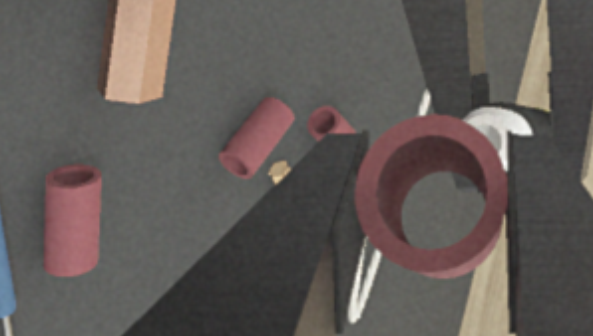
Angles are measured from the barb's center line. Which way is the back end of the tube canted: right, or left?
It's canted right.
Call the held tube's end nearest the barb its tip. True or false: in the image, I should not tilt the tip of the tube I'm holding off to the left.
True
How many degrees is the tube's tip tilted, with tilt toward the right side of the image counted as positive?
-13°
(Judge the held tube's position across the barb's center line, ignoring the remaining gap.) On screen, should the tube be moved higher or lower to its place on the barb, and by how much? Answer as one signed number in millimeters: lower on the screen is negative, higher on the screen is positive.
+10 mm
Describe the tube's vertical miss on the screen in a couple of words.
Too far down
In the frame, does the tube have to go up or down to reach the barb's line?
It has to go up in the frame.
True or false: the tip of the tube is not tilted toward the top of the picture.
True
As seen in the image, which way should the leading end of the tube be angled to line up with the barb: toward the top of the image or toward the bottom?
top
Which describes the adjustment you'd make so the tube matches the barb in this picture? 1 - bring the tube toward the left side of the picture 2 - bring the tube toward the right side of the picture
2
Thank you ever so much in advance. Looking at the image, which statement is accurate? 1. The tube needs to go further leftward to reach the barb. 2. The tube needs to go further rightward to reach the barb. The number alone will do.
2
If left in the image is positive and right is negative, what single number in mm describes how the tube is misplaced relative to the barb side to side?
+1 mm
